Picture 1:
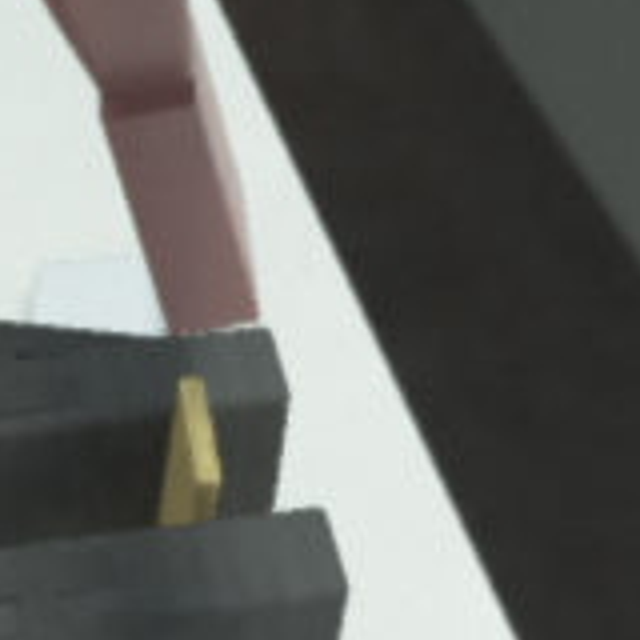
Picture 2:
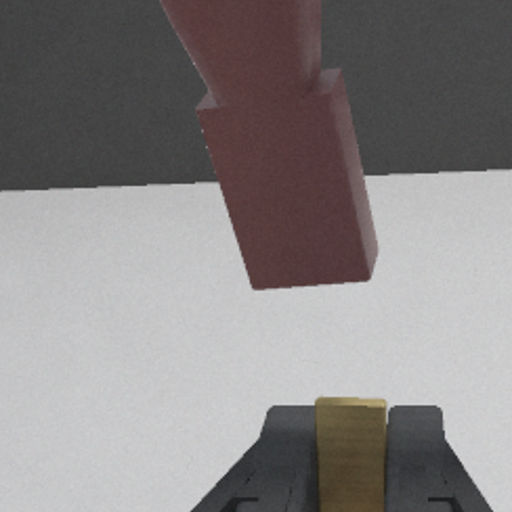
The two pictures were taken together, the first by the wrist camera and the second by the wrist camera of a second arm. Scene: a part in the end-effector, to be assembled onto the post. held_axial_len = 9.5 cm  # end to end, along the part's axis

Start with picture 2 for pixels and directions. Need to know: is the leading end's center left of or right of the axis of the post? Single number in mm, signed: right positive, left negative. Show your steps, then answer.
Leading end at (316, 271), post at (350, 398)
Gap along the axis ≈ 15.4 mm
Pushed straight on, it lands at (320, 399)
Its miss has a component of 30.2 px left
Scale that way ≈ 8.54 px/mm
Offset = 30.2 / 8.54 = 3.5 mm
Answer: -3.5
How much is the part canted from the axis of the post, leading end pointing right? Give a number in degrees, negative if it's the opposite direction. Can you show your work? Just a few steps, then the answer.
Leading end at (316, 271)
20 mm back along its center line: (271, 96)
If it were straight, that would be at (310, 82)
The difference has a component of 38.0 px left
At about 9.98 px/mm, that's 38.0 / 9.98 = 3.8 mm
Its back end leans asin(3.8 / 20) = 11° that way, so its leading end points right
Answer: 11
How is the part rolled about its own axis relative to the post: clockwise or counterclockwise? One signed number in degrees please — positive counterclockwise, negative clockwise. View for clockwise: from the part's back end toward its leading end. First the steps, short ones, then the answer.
Across its leading end, its midline runs from (258, 275) to (375, 266)
Matched to the post, that would run from (257, 278) to (376, 263)
So it's rolled about 5° clockwise
Answer: -5
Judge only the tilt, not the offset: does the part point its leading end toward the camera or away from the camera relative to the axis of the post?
Away
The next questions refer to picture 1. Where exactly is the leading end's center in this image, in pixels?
(207, 258)
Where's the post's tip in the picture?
(200, 425)
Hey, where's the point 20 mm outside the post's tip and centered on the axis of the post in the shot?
(228, 260)
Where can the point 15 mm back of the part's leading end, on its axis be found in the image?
(161, 107)
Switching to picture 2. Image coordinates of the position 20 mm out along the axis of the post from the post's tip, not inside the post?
(347, 229)
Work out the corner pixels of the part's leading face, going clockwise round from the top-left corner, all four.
(266, 260), (380, 250), (371, 283), (251, 292)
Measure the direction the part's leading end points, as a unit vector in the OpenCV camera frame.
[0.17, 0.77, 0.61]
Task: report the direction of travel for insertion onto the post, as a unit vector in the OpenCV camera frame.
[0.00, 0.93, 0.37]
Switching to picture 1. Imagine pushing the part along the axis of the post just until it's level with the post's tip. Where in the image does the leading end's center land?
(187, 383)
